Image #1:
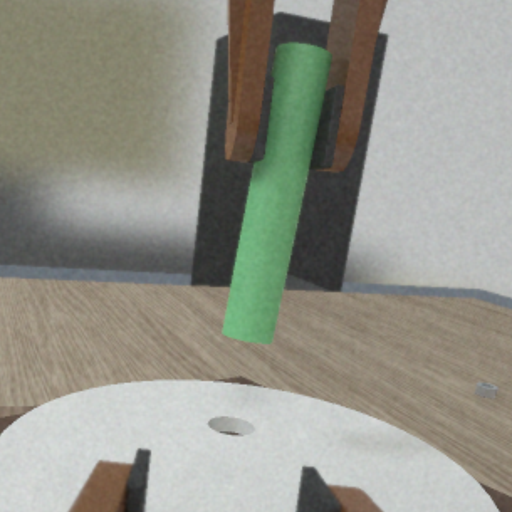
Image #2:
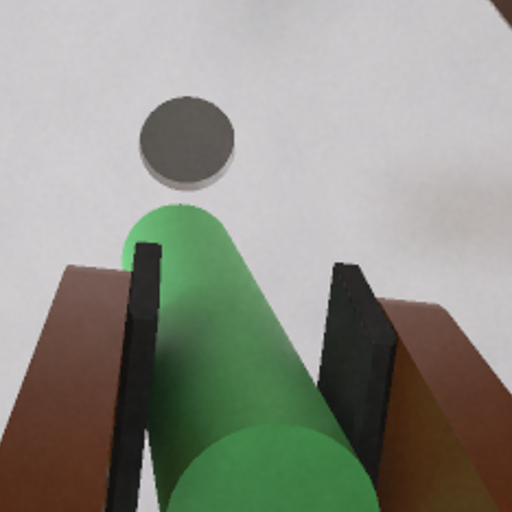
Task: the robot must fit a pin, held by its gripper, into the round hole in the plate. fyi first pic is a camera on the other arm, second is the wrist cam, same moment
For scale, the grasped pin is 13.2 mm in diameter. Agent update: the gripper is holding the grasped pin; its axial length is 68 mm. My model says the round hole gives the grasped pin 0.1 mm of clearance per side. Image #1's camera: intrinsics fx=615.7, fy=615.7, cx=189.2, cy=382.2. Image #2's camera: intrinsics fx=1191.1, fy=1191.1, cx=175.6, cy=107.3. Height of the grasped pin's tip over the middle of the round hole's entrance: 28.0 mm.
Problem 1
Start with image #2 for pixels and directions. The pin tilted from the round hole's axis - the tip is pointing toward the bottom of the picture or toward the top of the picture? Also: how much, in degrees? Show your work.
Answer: Tip at x=178, y=259
50 mm back along its center line: x=234, y=419
If it were straight, that would be at x=177, y=468
The difference has a component of 46.9 px toward the top of the picture
At about 12.33 px/mm, that's 46.9 / 12.33 = 3.8 mm
Its rear end leans asin(3.8 / 50) = 4° that way, so its tip points toward the bottom of the picture
Answer: 4° down

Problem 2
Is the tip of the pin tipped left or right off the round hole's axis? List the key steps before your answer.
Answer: Tip at x=178, y=259
50 mm back along its center line: x=234, y=419
If it were straight, that would be at x=177, y=468
The difference has a component of 56.8 px right
At about 13.28 px/mm, that's 56.8 / 13.28 = 4.3 mm
Its rear end leans asin(4.3 / 50) = 5° that way, so its tip points left
Answer: left

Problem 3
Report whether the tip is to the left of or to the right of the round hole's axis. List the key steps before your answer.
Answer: Tip at x=178, y=259, round hole at x=187, y=144
Gap along the axis ≈ 28.0 mm
Pushed straight in, it lands at x=178, y=196
Its miss has a component of 9.1 px left
Scale that way ≈ 7.18 px/mm
Offset = 9.1 / 7.18 = 1.3 mm
Answer: left

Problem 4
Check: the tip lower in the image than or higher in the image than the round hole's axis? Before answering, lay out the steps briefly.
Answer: Tip at x=178, y=259, round hole at x=187, y=144
Gap along the axis ≈ 28.0 mm
Pushed straight in, it lands at x=178, y=196
Its miss has a component of 52.1 px toward the bottom of the picture
Scale that way ≈ 6.98 px/mm
Offset = 52.1 / 6.98 = 7.5 mm
Answer: lower
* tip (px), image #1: x=247, y=337
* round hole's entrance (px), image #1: x=231, y=425
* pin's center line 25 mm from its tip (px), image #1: x=266, y=239
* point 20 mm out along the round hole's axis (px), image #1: x=240, y=358
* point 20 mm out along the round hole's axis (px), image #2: x=188, y=180
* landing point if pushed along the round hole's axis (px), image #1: x=233, y=436

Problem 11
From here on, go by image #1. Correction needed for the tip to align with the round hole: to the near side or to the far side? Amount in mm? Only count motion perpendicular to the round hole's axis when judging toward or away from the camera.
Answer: 7.5 mm to the far side

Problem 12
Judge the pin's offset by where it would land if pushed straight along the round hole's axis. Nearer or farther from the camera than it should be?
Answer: nearer

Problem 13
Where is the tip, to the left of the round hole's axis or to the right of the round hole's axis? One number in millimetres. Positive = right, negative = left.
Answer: 1.0
